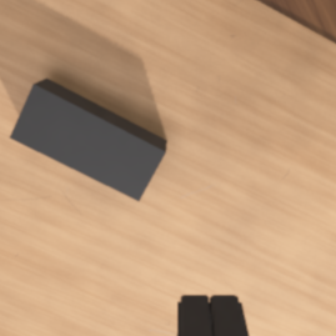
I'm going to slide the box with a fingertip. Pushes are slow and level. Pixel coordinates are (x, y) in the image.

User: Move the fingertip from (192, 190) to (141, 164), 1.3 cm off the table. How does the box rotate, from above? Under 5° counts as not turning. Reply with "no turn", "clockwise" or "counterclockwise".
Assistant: no turn

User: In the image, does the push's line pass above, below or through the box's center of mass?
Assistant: Through it

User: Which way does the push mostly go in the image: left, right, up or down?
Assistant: left
